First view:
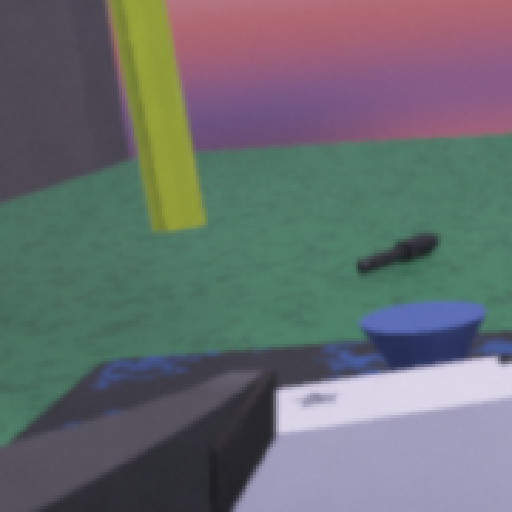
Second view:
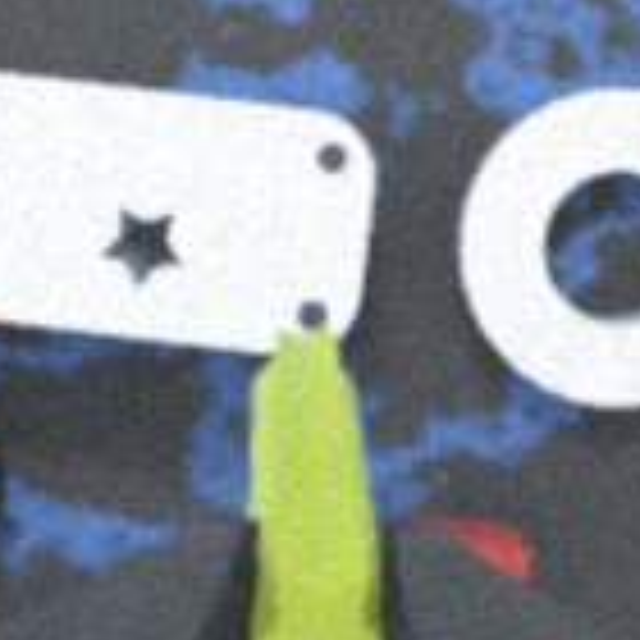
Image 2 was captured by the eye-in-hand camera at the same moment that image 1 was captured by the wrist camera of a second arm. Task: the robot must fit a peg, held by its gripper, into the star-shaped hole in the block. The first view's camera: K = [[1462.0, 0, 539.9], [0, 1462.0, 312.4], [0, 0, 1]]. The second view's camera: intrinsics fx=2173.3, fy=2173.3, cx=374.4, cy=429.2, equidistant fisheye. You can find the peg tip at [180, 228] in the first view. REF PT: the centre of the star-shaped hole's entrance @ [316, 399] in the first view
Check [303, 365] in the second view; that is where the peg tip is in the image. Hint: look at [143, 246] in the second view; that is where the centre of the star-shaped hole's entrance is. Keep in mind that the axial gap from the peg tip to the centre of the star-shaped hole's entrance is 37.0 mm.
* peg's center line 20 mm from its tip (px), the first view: [161, 128]
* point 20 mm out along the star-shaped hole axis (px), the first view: [305, 304]
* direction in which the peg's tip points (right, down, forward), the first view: [0.15, 0.98, 0.14]
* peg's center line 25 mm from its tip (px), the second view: [306, 422]
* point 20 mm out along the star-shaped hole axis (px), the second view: [127, 256]
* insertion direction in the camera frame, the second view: [-0.02, -0.14, 0.99]
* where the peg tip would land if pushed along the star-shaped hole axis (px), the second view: [307, 331]
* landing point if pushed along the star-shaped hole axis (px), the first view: [205, 405]
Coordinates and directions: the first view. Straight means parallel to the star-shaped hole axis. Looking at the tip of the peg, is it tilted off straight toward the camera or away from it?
Toward
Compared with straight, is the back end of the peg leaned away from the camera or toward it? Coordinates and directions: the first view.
Away from the camera
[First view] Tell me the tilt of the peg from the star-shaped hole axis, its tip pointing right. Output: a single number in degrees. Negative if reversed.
3
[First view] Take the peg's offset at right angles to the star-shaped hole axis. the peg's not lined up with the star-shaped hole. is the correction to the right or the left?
to the right
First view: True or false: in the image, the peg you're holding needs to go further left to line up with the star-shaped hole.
False
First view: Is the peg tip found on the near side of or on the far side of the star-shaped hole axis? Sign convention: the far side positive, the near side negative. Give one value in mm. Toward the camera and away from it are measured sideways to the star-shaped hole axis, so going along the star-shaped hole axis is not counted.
7
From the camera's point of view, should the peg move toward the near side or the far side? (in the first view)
Toward the near side.
